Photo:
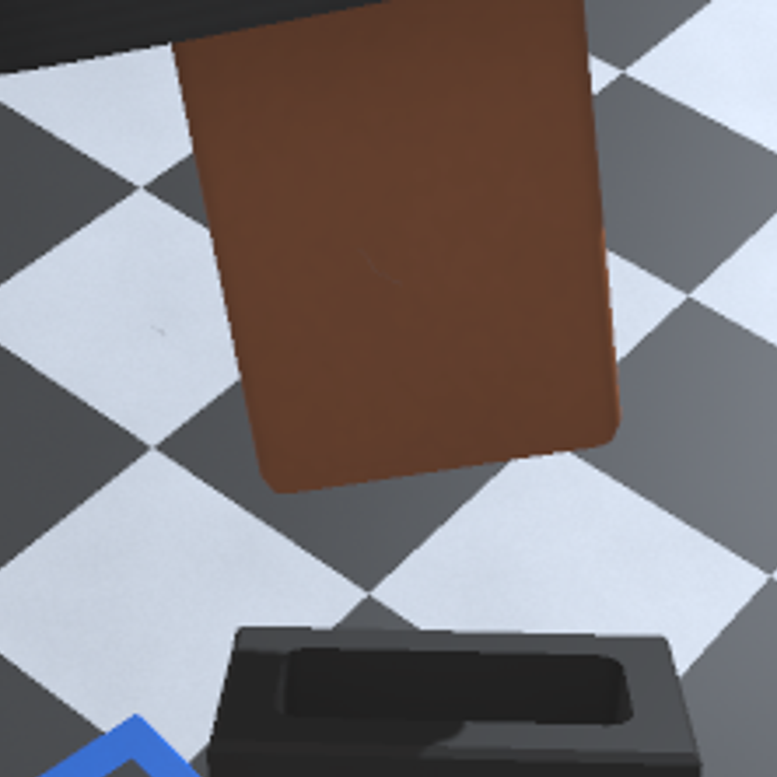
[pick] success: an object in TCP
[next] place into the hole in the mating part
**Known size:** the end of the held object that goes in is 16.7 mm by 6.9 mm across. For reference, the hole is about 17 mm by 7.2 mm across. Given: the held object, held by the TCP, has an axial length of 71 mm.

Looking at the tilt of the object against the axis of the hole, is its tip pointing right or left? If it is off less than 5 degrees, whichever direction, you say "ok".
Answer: right
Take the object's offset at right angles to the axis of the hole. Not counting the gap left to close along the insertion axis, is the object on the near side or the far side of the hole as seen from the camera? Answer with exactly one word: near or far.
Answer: far
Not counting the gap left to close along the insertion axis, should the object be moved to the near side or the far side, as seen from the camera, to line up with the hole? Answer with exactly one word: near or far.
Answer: near
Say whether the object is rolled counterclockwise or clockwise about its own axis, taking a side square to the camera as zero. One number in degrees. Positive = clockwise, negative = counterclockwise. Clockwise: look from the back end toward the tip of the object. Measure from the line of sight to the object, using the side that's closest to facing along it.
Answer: 4
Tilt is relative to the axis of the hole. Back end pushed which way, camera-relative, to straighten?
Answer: Toward the camera.
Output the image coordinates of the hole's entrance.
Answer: x=452, y=684
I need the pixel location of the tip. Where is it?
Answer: x=441, y=451
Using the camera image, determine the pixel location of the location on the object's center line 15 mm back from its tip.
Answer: x=390, y=104
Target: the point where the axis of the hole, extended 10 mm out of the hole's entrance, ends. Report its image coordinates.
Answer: x=461, y=487
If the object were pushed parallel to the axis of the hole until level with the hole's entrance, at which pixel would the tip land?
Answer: x=434, y=643
